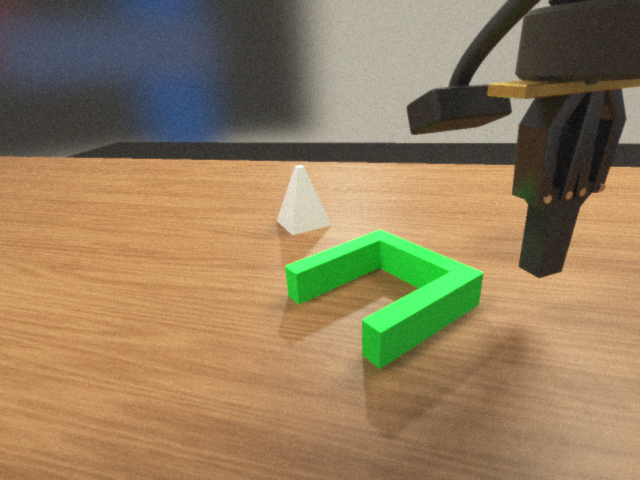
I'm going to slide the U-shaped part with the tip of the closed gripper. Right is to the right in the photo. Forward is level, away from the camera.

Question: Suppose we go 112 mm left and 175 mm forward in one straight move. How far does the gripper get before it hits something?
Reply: All the way
